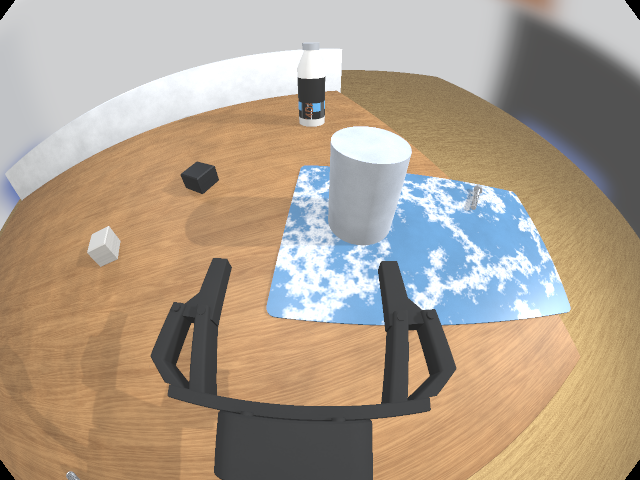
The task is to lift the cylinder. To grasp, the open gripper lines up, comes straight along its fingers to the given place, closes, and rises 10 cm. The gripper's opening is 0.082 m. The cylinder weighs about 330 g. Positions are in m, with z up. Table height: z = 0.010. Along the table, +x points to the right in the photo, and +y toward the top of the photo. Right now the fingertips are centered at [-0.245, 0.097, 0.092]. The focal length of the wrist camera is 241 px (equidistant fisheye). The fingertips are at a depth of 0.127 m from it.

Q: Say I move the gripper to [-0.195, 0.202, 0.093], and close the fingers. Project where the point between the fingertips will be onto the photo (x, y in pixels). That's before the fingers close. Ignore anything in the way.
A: [368, 160]

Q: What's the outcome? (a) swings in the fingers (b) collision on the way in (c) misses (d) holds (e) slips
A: d

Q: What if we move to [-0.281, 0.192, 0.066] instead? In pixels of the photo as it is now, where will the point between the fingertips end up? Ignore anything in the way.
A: [269, 191]

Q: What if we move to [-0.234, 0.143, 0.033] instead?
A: [322, 260]

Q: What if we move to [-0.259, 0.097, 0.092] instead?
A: [277, 265]

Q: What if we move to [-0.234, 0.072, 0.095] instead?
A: [324, 306]

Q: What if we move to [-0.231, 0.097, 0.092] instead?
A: [329, 265]

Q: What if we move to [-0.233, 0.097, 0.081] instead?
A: [324, 276]

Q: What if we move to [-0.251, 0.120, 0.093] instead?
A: [294, 231]

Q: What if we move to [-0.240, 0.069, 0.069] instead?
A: [312, 330]
